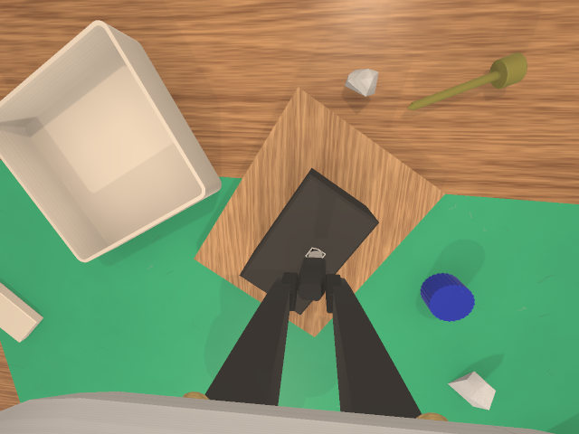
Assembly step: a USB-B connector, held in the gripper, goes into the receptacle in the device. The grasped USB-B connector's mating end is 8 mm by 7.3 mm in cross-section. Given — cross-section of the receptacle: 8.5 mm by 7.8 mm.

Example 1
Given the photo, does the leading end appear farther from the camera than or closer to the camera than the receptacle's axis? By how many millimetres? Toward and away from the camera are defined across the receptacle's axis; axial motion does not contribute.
closer, 2 mm
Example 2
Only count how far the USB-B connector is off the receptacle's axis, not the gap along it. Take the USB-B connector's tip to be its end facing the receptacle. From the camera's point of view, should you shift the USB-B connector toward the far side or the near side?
The far side
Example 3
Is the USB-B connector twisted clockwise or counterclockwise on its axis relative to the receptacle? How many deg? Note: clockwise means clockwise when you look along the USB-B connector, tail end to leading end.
counterclockwise, 34 deg
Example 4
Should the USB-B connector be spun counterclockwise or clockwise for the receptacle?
Clockwise
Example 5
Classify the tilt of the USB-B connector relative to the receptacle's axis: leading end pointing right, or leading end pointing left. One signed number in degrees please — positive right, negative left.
3
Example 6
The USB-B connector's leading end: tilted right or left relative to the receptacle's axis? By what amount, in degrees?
right, 3 deg
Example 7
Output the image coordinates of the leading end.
(315, 257)
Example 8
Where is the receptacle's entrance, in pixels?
(314, 255)
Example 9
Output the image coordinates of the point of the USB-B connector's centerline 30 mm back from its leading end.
(311, 283)
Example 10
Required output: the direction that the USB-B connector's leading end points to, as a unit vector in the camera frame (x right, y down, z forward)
[0.16, -0.23, 0.96]
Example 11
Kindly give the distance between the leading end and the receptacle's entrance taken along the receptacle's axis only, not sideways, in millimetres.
6 mm
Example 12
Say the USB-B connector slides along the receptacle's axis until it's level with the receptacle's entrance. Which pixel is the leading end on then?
(315, 252)
